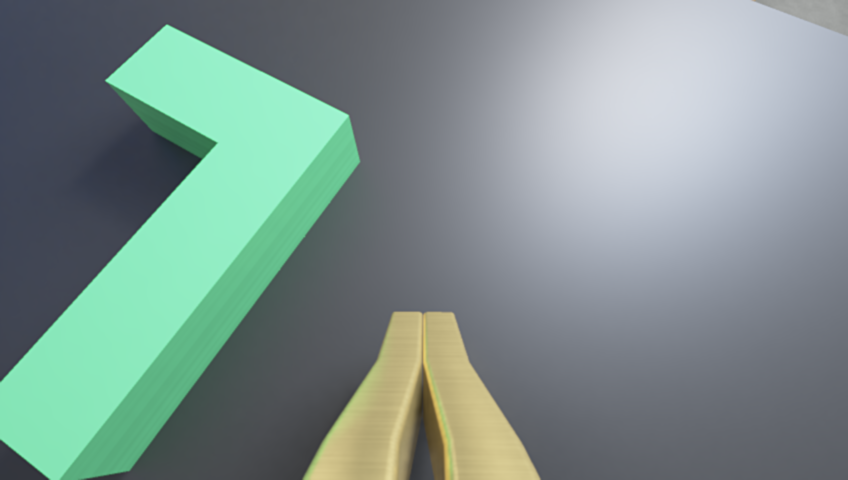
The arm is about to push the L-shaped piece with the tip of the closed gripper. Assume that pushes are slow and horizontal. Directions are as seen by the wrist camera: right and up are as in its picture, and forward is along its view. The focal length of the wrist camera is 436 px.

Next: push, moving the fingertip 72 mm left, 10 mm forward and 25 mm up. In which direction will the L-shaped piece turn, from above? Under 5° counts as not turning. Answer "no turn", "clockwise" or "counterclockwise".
clockwise

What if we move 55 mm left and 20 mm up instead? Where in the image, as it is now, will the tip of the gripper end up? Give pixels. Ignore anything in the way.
(193, 257)

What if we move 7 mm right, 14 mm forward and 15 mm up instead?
(450, 275)
